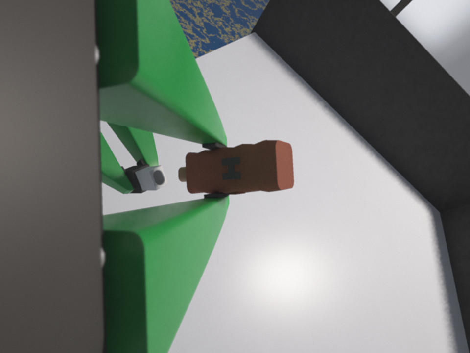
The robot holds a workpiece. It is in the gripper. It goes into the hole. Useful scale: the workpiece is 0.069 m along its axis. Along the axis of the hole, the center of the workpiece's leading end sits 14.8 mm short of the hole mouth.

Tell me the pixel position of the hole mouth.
[159, 177]

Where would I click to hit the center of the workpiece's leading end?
[181, 174]

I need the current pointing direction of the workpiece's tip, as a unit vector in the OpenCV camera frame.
[-0.82, 0.06, 0.57]

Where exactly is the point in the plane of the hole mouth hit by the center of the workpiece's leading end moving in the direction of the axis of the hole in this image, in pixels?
[167, 175]

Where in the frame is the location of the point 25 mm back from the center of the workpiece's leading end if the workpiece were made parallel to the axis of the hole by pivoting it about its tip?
[211, 172]

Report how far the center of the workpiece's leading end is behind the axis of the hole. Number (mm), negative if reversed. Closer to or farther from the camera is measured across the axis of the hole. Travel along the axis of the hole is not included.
6.5

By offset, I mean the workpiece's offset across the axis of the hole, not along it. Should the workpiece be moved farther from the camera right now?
No

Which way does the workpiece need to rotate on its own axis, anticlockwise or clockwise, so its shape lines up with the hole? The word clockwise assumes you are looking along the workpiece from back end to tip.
anticlockwise

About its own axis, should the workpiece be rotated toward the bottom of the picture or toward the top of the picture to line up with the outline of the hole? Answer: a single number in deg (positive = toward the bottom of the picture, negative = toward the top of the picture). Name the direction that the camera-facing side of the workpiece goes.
22

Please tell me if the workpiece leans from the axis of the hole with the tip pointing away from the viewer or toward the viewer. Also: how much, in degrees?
toward, 3 degrees

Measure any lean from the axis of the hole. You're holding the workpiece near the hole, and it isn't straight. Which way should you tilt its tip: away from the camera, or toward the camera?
away
